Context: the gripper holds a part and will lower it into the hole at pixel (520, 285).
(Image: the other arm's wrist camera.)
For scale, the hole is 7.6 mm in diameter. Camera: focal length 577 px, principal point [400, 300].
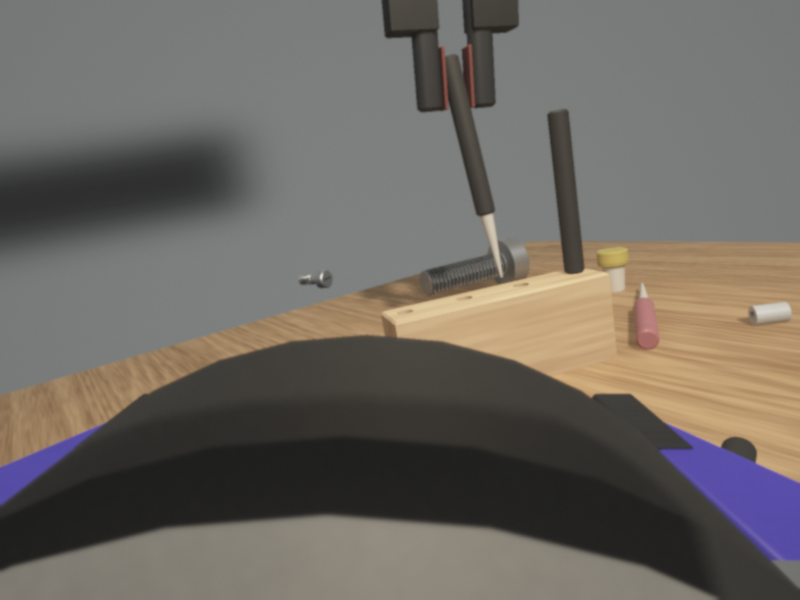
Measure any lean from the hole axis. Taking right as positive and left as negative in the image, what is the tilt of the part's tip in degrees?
6°
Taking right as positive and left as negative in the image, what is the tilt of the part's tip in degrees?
6°
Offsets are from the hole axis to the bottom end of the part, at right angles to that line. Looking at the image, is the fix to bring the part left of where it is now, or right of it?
The fix is to bring it right.
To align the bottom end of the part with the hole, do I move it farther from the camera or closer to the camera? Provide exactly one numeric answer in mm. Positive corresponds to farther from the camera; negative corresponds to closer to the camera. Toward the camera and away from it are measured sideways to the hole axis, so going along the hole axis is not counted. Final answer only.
-16.6
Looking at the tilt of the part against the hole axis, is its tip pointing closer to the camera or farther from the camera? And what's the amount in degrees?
1 deg closer
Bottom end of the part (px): [501, 277]
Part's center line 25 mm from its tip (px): [489, 228]
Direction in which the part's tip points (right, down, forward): [0.26, 0.95, 0.17]
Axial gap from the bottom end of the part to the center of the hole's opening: 1.6 mm
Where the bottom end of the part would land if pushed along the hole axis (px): [502, 280]
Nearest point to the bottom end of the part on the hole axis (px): [520, 281]
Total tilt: 6 deg
